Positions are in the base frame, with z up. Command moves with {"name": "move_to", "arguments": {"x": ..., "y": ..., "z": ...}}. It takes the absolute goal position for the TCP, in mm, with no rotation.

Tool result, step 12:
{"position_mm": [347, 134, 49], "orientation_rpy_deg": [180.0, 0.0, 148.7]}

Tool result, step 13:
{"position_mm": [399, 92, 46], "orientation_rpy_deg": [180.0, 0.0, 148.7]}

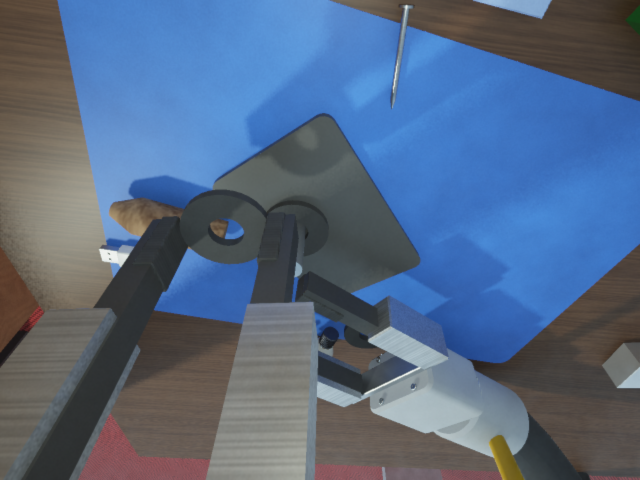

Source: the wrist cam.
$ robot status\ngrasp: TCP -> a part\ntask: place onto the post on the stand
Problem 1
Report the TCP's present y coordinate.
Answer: 92
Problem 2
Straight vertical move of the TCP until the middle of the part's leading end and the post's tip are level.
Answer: {"name": "move_to", "arguments": {"x": 399, "y": 92, "z": 45}}
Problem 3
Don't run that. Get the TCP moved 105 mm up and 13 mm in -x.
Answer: {"name": "move_to", "arguments": {"x": 386, "y": 92, "z": 151}}
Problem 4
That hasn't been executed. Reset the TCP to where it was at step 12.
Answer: {"name": "move_to", "arguments": {"x": 347, "y": 134, "z": 49}}
